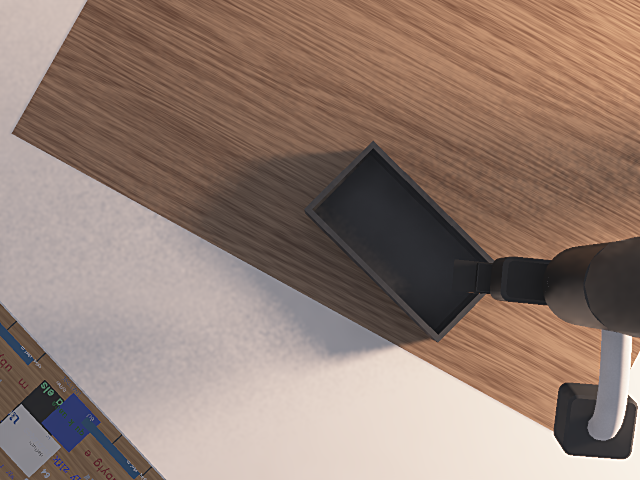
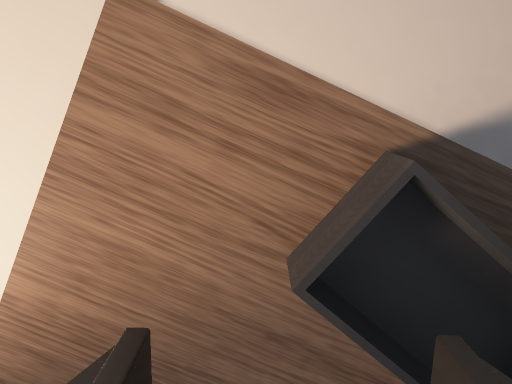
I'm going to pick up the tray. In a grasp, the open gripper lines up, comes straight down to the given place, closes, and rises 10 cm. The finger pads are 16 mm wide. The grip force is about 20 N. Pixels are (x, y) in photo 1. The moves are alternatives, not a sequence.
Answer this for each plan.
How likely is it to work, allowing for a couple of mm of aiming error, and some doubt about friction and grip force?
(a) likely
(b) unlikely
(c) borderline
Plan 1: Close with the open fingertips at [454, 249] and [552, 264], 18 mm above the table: a
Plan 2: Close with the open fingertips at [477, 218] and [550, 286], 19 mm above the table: b
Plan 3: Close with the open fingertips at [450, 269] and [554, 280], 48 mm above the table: b
